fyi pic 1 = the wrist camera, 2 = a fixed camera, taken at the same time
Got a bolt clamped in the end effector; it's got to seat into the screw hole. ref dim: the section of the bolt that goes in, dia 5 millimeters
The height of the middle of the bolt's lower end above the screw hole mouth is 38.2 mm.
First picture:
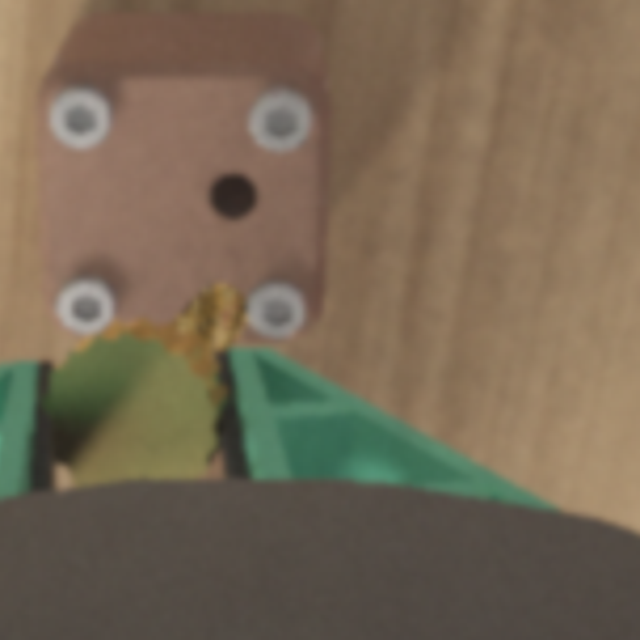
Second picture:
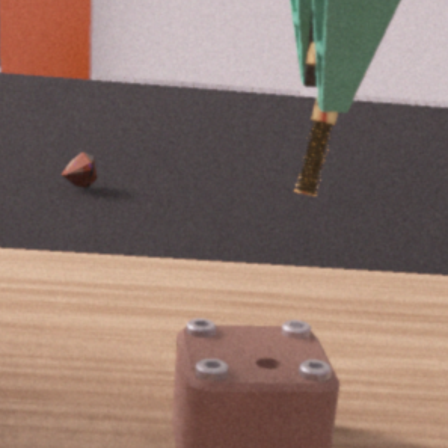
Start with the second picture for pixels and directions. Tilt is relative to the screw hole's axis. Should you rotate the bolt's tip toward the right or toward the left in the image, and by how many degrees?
Toward the right, 8°

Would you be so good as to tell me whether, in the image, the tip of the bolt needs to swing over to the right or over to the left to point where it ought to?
It needs to swing 8° over to the right.
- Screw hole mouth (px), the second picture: (268, 363)
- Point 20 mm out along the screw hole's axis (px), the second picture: (276, 277)
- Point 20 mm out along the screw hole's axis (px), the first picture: (228, 269)

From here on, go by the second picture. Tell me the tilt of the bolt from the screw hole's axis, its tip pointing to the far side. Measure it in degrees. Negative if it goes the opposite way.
-13
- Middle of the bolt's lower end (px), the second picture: (305, 193)
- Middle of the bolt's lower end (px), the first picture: (221, 310)
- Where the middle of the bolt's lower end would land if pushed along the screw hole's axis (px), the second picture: (287, 363)

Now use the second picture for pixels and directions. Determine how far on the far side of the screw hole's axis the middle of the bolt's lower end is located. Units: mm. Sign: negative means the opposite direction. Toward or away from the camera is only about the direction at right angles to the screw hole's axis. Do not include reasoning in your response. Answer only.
+1

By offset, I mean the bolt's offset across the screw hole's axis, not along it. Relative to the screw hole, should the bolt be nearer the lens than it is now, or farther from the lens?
Nearer
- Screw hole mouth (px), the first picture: (233, 196)

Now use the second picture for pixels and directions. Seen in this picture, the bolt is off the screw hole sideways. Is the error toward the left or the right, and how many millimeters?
Toward the right, 4 mm

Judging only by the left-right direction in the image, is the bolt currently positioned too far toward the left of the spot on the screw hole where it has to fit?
No
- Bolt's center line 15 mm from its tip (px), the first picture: (179, 361)
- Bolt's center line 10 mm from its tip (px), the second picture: (317, 144)
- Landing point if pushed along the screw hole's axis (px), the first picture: (232, 160)

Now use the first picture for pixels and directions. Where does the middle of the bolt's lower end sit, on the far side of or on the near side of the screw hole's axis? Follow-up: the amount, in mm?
Near side, 4 mm
